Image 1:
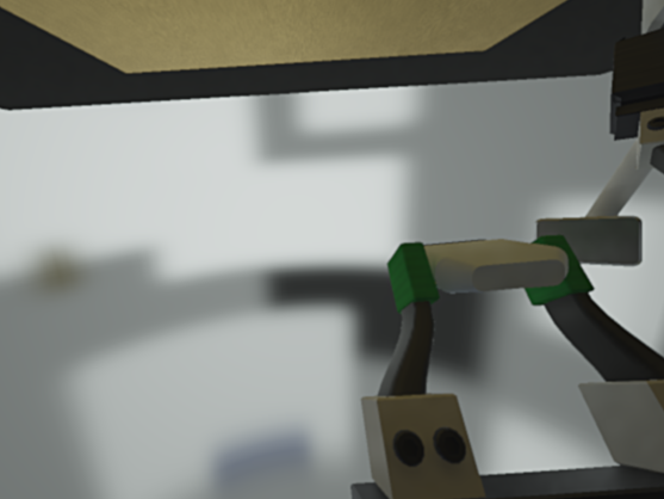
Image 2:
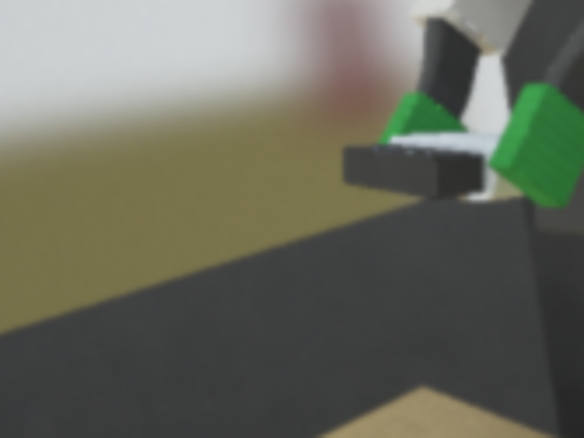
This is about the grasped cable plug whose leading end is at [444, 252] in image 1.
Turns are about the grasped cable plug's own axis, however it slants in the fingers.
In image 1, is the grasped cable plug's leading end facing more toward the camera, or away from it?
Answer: Away

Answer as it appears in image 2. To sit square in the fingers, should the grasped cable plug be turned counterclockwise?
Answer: Yes

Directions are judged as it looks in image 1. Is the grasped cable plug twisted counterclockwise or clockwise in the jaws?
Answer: Counterclockwise
